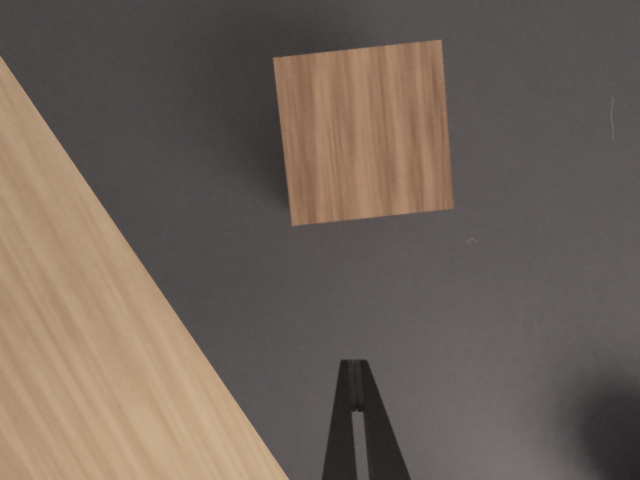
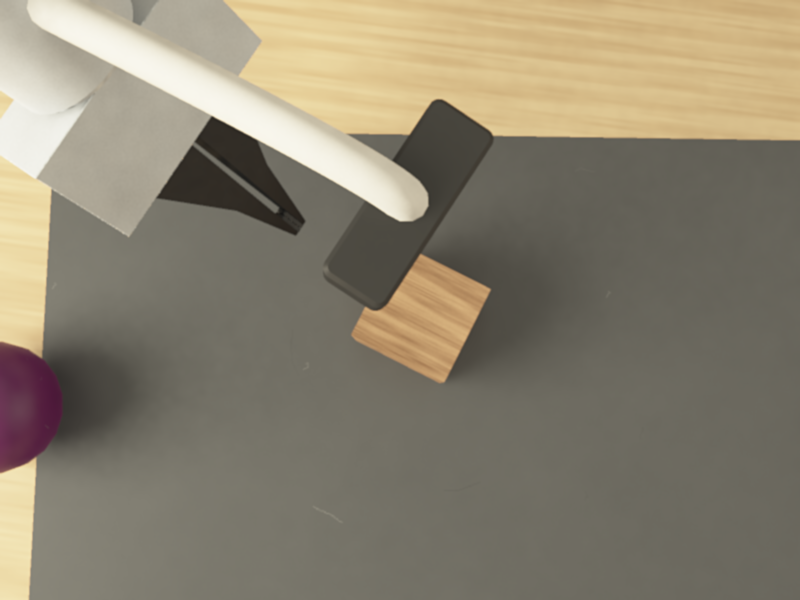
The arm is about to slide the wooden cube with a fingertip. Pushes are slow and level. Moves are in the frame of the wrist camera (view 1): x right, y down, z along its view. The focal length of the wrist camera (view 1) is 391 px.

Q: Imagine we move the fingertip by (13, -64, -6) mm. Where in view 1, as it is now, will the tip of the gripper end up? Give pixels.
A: (397, 161)

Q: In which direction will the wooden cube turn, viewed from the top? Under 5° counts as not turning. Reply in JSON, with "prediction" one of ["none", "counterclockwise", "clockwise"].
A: {"prediction": "counterclockwise"}

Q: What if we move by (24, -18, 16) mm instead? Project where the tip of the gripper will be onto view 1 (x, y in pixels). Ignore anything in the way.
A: (415, 299)
